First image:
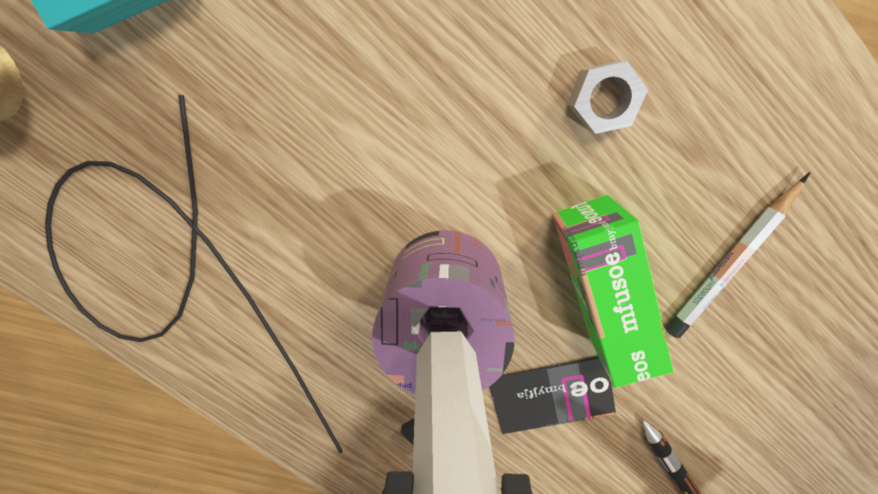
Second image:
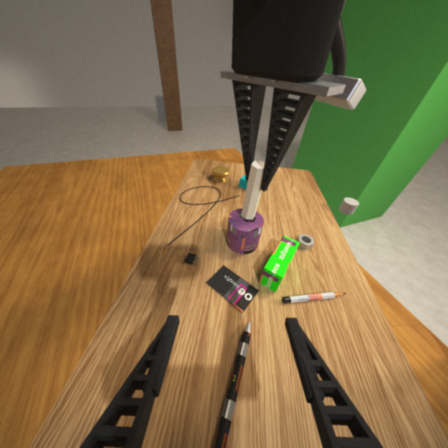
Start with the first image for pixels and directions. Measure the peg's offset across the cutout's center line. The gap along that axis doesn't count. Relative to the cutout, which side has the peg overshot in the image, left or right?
Right
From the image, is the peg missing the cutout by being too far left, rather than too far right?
No
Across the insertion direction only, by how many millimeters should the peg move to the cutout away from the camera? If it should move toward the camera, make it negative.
-5.0 mm
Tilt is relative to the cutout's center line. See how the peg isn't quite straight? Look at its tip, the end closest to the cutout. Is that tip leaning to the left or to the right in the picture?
Left
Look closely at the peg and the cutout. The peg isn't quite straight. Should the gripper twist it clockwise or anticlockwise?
clockwise
